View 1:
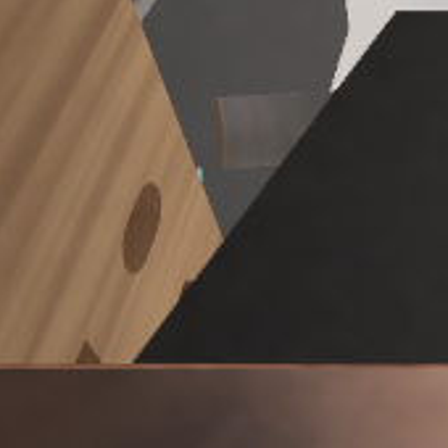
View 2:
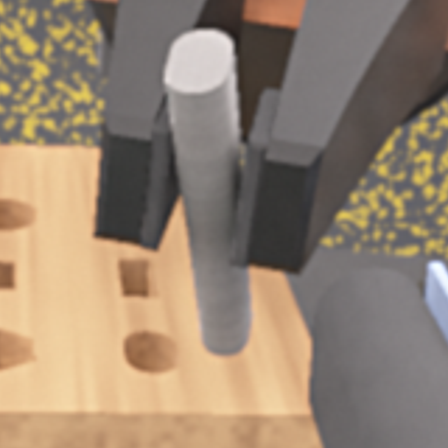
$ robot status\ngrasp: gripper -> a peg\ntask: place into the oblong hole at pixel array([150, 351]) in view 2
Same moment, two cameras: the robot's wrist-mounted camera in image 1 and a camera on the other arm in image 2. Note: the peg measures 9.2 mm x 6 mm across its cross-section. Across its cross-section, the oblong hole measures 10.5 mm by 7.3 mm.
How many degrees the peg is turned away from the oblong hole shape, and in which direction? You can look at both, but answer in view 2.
17° clockwise
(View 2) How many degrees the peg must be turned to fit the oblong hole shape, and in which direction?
17° counterclockwise
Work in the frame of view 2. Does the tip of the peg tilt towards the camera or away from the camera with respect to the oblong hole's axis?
Away
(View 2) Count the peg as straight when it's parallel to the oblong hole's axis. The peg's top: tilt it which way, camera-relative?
Away from the camera.
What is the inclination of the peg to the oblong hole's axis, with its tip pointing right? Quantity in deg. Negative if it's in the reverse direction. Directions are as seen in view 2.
9
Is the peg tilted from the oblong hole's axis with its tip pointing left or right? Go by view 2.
Right
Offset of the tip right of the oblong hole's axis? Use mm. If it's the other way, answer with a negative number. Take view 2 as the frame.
9.4
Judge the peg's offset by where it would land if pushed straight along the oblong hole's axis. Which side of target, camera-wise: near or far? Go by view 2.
Near.
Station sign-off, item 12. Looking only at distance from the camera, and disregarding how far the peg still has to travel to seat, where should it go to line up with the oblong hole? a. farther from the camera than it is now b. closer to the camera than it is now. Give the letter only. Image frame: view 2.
a
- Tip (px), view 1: (219, 132)
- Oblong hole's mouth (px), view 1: (142, 227)
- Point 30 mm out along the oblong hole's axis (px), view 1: (416, 241)
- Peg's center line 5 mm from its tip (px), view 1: (267, 129)
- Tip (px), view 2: (227, 327)
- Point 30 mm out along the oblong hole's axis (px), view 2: (170, 142)
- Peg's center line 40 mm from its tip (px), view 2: (201, 84)
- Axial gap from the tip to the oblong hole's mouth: 8.3 mm
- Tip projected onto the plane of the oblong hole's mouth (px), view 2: (219, 382)
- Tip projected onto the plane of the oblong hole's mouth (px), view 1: (143, 129)
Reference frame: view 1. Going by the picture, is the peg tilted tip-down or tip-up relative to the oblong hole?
tip-down
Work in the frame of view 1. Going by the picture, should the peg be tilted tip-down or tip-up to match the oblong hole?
tip-up
